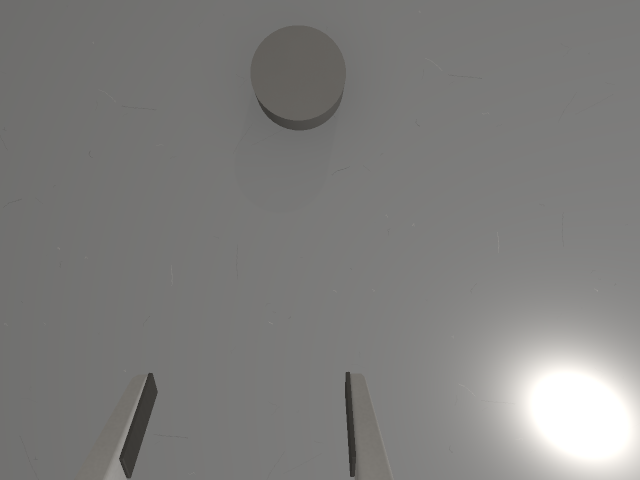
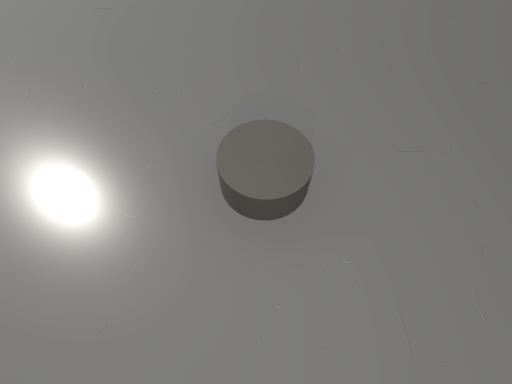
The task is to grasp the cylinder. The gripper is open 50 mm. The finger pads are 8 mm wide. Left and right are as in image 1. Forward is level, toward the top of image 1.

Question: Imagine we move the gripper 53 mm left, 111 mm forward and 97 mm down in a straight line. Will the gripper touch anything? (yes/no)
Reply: no
